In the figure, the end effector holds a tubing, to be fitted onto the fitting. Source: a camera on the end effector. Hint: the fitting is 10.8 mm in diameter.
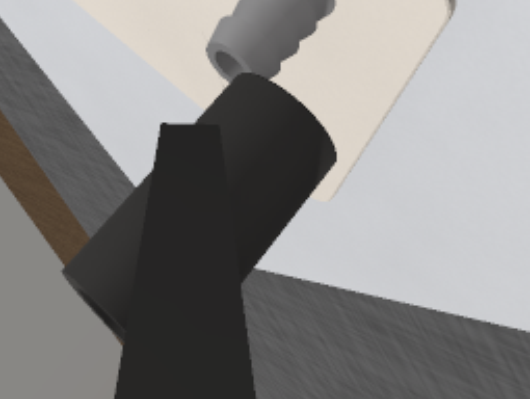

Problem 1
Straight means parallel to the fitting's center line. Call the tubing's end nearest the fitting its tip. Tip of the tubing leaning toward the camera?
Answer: Yes

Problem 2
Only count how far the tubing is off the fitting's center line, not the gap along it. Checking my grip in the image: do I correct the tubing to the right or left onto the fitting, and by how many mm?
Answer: Left, 9.7 mm

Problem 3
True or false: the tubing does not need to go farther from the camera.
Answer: False
